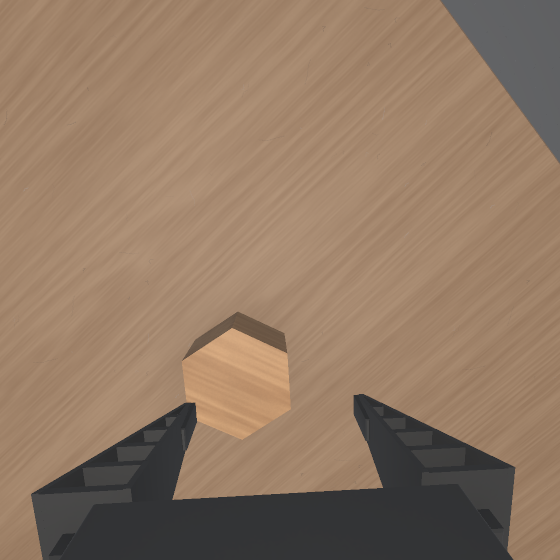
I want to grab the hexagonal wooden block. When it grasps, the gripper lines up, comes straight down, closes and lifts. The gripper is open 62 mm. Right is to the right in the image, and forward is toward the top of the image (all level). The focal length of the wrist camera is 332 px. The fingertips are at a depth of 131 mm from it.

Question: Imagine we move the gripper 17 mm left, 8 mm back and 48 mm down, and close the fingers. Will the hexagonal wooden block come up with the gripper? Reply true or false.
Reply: true

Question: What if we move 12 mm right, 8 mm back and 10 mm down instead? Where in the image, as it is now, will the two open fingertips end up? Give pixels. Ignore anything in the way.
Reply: [231, 416] and [375, 409]

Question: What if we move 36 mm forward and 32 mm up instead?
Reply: [166, 357] and [386, 347]

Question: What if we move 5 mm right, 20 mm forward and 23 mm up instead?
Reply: [192, 394] and [388, 385]

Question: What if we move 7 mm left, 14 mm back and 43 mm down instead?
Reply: [202, 390] and [319, 385]

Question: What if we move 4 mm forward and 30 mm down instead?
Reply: [209, 370] and [338, 364]

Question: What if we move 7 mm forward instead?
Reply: [195, 394] and [353, 387]

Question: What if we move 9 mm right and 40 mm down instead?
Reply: [231, 367] and [351, 362]
